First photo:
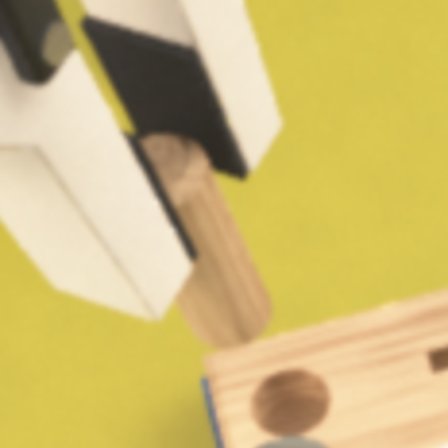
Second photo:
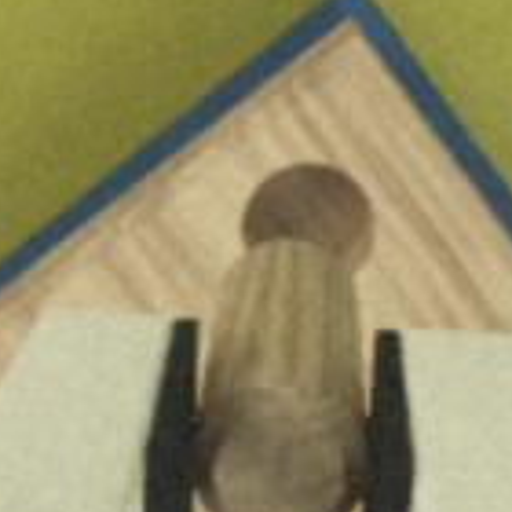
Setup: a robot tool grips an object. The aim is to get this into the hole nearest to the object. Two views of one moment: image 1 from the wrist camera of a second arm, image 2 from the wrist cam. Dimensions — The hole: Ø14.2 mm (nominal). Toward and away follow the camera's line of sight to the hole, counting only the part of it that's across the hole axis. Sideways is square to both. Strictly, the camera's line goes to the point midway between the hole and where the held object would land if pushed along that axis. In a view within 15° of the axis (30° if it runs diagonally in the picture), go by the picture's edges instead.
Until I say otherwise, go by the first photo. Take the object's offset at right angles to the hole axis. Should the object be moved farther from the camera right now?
Yes
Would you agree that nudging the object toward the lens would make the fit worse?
Yes
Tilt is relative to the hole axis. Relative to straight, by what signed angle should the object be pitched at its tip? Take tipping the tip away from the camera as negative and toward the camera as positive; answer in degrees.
+2°
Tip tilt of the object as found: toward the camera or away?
As found, the tip is tilted 2° away from the camera.
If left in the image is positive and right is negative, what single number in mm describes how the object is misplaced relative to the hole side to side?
+3 mm
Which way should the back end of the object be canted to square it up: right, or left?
It should be canted right.
